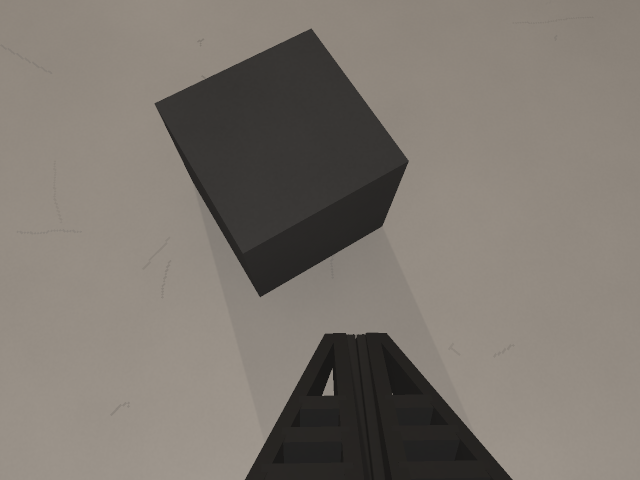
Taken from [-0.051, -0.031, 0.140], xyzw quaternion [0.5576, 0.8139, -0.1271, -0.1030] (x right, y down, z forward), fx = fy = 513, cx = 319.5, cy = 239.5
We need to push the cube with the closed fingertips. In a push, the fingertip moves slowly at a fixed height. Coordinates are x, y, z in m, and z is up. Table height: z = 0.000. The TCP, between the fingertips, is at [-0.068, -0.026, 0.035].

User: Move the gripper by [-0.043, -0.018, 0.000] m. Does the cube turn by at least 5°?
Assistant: Yes.
